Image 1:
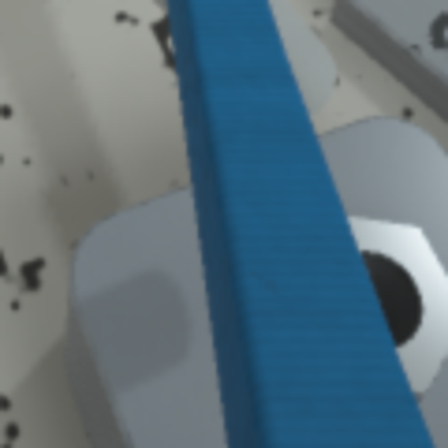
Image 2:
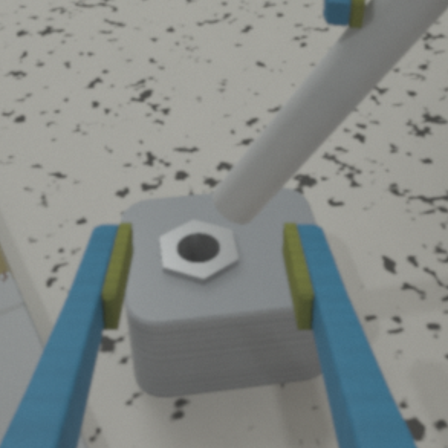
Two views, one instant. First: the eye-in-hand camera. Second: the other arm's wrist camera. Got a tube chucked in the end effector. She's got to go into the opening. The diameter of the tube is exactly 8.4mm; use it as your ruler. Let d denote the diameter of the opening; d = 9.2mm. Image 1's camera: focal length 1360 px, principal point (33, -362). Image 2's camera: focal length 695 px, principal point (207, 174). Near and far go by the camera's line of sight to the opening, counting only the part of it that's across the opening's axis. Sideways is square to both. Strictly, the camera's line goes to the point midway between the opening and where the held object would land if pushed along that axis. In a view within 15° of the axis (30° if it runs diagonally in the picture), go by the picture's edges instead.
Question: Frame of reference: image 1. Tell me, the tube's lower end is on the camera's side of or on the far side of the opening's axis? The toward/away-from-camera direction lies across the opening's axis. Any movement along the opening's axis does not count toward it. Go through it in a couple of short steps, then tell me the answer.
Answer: Image 1: tip at (291, 79), opening at (374, 299)
Image 2: tip at (233, 204), opening at (198, 247)
Let g be the gap along the axis, d the offset away from image 1's camera, and s the offset to the right in image 1
s ≈ -13.5 mm
In image 1 it looks 12.4 mm out along the axis: 0.4 g + 0.91 d + 0.1 s = 12.4
In image 2 it looks 7.2 mm out along the axis: 0.73 g - 0.51 d + 0.47 s = 7.2
Solving: g = 22.3 mm, d = 5.3 mm
Answer: Far side
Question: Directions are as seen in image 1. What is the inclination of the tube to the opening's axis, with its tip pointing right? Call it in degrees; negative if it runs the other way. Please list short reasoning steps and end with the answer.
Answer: Tip at (291, 79)
10 mm back along its center line: (246, 27)
If it were straight, that would be at (308, 21)
The difference has a component of 55.9 px left
At about 12.04 px/mm, that's 55.9 / 12.04 = 4.6 mm
Its top leans asin(4.6 / 10) = 27° that way, so its tip points right
Answer: 27
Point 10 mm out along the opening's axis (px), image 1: (394, 257)
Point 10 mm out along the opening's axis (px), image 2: (197, 210)
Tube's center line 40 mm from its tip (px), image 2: (381, 34)
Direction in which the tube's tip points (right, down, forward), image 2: [-0.48, 0.60, 0.64]
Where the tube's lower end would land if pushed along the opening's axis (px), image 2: (233, 293)
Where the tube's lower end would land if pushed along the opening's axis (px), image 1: (261, 187)
